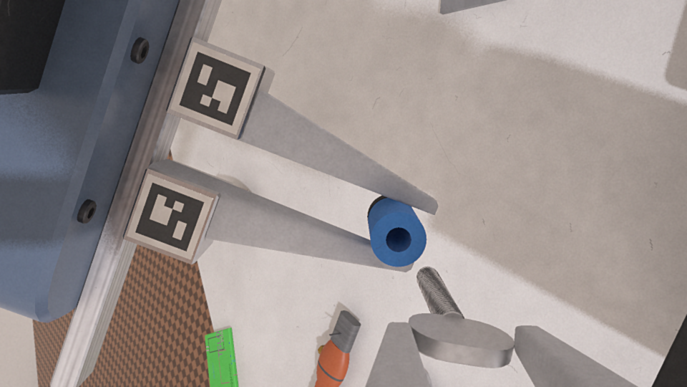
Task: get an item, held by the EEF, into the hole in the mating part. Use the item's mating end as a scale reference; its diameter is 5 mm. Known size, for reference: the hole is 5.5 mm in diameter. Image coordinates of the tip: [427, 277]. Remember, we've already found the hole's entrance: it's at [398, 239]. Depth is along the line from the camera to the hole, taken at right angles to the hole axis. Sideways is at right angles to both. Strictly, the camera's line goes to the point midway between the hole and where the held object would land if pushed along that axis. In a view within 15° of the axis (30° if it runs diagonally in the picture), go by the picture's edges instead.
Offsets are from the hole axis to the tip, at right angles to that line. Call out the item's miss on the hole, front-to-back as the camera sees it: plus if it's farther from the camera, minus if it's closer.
+9.7 mm

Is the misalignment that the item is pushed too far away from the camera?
Yes

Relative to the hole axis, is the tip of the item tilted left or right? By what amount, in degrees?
1° left

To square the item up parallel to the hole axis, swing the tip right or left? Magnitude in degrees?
1° right

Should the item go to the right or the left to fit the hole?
It should go to the left.
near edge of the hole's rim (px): [393, 228]
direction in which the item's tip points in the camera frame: [0.00, -0.15, 0.99]
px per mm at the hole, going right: 4.7
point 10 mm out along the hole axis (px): [402, 251]

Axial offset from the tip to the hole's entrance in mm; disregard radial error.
Can't tell exactly from nearly end-on: about 0 to 7 mm. A side view would help.
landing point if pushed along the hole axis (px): [426, 275]
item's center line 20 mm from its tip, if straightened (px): [442, 311]
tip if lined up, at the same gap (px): [398, 240]
